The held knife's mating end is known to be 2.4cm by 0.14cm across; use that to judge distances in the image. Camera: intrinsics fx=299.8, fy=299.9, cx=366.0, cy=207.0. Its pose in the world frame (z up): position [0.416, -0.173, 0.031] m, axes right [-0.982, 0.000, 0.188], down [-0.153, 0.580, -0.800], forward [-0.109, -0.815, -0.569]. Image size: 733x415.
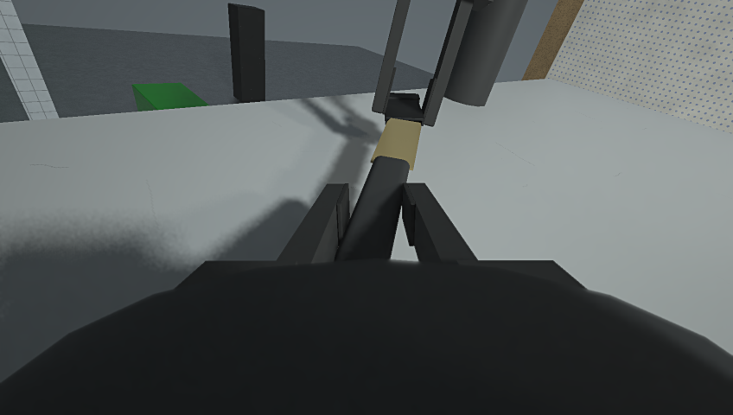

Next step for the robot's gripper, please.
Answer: Swing the held knife's back end 11° right and 3° away from the camera, pivoting on its leading end. Roll it 3° counterclockwise, as seen from its back end. Move the held knife 0.0007 m left and 0.0026 m away from the camera. Then push it straight in.
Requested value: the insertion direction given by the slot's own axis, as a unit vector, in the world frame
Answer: [-0.01, -1.00, 0.05]
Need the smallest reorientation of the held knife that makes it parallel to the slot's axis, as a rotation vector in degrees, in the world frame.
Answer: [2, 1, 11]
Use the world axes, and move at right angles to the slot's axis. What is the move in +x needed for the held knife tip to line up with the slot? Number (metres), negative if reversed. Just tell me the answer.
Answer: -0.0005
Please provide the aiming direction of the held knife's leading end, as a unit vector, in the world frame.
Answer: [-0.20, -0.98, 0.08]
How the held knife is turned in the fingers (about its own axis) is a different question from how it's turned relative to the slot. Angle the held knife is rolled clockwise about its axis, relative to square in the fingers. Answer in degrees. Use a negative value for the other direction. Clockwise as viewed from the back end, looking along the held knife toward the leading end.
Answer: 6
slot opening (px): (404, 122)
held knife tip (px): (405, 120)
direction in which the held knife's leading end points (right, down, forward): [0.22, -0.60, 0.77]
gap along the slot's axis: 0.0044 m
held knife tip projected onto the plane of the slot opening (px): (404, 118)
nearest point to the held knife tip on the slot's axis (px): (405, 124)
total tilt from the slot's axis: 11°
